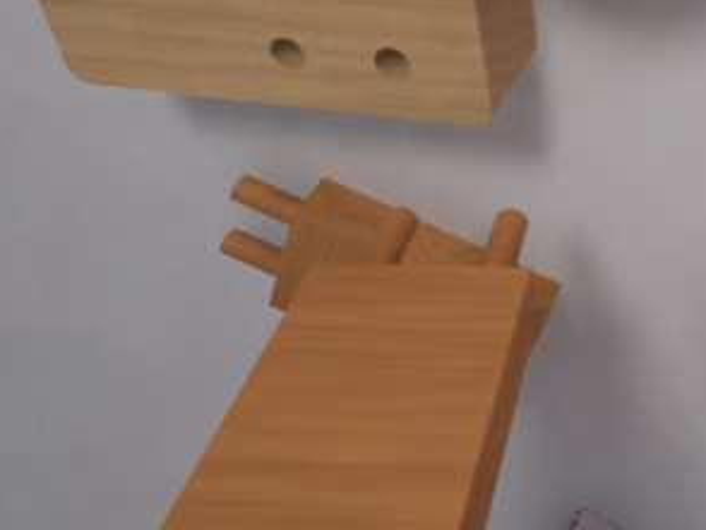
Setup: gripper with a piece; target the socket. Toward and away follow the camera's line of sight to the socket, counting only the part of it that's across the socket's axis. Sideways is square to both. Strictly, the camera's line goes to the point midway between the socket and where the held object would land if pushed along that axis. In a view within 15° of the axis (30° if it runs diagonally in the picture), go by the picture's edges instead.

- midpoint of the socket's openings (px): (339,58)
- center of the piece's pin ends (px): (457,217)
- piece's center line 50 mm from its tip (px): (337,515)
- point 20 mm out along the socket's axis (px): (264,133)
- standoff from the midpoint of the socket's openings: 6.0 mm
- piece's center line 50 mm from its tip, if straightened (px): (280,511)
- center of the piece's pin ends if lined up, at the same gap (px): (319,79)
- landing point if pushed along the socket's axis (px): (472,193)
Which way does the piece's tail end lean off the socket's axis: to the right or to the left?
right
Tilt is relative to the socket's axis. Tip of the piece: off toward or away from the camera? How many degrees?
Away, 5.6°
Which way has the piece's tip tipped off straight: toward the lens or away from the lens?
Away from the lens, by 5.6°.
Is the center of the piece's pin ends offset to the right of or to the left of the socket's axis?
right
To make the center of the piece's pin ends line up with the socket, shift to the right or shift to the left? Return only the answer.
left
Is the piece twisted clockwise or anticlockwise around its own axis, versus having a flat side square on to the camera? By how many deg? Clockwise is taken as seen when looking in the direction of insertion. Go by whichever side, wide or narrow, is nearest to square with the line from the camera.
anticlockwise, 23.3 degrees
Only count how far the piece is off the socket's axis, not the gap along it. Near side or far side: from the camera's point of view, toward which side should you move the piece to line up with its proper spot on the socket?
Near side
